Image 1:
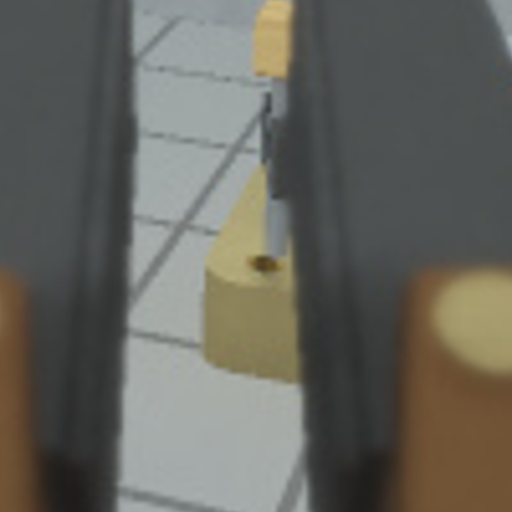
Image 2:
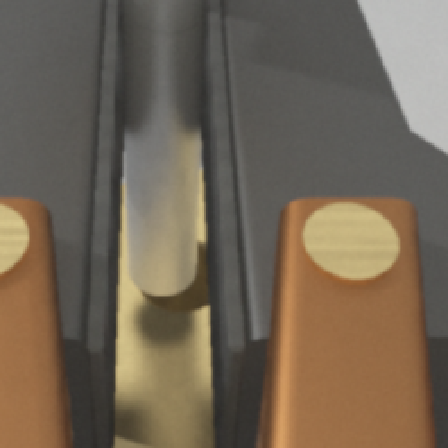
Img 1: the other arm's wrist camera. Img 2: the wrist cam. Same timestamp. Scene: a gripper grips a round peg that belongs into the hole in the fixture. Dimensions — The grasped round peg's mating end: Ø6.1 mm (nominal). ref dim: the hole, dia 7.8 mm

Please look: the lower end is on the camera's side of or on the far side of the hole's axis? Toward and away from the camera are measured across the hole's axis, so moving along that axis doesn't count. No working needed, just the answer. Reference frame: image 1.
Camera's side
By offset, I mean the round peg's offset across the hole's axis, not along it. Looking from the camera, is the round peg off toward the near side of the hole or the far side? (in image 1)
Near side
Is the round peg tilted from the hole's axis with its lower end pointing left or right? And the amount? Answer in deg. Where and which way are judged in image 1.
Right, 0.6 deg
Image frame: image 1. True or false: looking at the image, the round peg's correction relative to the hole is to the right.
False
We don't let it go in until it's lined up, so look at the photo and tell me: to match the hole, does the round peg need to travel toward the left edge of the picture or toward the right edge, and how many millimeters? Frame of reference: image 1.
Toward the left edge, 2.3 mm
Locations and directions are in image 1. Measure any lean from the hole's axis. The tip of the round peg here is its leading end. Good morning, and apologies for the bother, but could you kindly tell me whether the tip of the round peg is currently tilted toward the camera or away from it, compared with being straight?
Toward
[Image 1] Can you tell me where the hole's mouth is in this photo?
(264, 263)
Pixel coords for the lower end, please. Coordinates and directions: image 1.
(276, 251)
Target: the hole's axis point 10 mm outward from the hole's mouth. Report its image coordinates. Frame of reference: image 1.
(267, 222)
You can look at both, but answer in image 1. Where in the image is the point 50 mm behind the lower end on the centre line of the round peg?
(289, 33)
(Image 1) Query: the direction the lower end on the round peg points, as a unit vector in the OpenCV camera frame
[-0.04, 0.95, 0.32]
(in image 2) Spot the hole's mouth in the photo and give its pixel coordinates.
(181, 274)
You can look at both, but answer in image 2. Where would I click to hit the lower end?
(162, 267)
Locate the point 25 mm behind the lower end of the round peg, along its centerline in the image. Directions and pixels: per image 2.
(163, 54)
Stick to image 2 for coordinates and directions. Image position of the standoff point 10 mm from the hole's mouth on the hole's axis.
(179, 202)
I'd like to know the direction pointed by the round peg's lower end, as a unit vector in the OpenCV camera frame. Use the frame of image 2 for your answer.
[0.00, 0.77, 0.64]
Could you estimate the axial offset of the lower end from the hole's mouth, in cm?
0.39 cm
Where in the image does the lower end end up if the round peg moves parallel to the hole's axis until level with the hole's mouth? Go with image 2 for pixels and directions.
(163, 293)
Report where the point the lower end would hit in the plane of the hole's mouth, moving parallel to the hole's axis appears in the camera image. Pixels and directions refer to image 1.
(275, 267)
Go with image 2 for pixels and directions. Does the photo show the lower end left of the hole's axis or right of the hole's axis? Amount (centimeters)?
Left, 0.17 cm
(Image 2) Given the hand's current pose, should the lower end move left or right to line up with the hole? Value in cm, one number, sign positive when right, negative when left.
0.17
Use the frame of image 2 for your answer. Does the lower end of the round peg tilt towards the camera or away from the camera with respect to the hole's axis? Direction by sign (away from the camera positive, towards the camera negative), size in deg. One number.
-0.2
